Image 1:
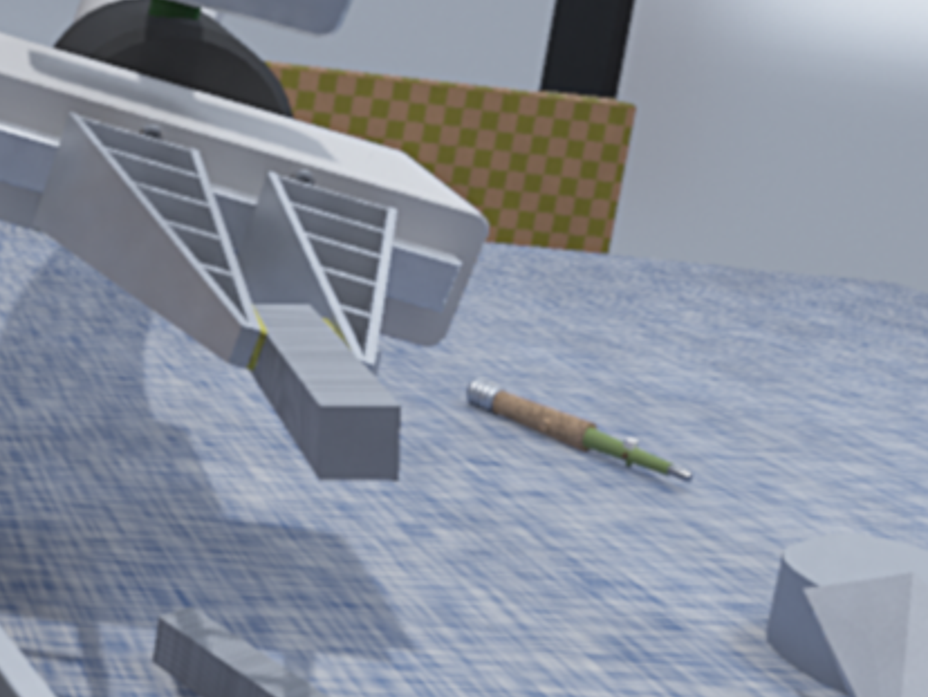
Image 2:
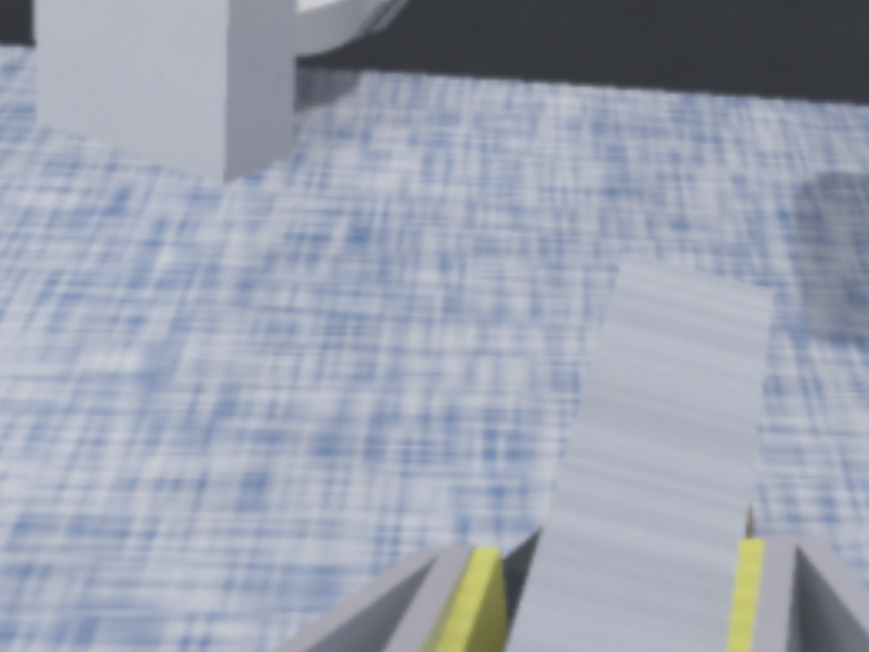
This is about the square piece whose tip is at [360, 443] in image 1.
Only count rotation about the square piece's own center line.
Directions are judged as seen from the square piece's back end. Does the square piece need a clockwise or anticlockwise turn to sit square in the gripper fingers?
Anticlockwise
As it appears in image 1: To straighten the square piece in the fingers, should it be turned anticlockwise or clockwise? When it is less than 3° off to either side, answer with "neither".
Clockwise
